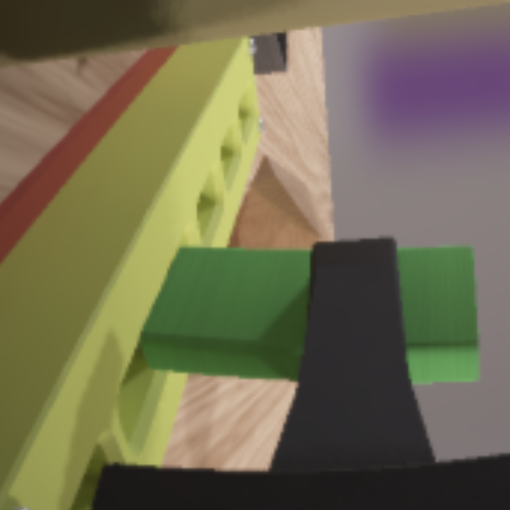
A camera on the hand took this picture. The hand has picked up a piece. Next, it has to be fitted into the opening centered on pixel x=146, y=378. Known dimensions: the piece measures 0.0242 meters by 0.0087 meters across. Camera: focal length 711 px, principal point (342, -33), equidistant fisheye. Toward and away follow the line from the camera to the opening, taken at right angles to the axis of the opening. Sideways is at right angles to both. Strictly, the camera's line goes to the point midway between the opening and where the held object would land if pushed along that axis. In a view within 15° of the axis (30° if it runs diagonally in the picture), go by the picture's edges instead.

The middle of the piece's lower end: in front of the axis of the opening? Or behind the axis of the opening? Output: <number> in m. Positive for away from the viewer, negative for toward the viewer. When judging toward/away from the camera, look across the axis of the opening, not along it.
-0.0149
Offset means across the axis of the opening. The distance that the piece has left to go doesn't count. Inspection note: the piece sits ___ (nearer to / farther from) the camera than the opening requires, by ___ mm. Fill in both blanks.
Nearer to, 14.9 mm
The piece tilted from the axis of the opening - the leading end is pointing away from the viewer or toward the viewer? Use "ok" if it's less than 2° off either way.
away
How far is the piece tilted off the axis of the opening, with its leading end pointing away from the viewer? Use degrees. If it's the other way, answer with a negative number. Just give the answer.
5
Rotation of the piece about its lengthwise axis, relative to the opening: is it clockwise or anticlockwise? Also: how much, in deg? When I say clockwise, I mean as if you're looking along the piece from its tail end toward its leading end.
anticlockwise, 8°
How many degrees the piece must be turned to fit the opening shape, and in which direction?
8° clockwise
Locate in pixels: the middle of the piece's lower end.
(167, 305)
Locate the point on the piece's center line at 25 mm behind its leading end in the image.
(313, 312)
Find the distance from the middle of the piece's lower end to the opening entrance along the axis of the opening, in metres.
0.0089 m
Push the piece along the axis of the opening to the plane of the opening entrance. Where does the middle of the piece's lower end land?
(118, 304)
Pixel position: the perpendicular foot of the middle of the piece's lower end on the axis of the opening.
(192, 380)
